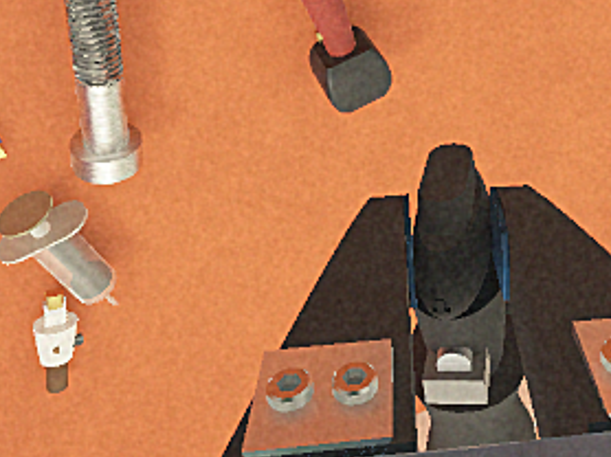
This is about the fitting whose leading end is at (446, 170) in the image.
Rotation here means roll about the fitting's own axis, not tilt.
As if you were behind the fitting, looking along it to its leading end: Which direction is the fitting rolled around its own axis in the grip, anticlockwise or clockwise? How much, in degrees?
12° anticlockwise

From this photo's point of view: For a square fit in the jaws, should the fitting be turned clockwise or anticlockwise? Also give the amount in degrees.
12° anticlockwise

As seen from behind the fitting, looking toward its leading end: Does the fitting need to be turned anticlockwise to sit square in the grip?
No

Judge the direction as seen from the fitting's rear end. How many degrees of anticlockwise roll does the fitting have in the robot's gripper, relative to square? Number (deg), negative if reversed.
12
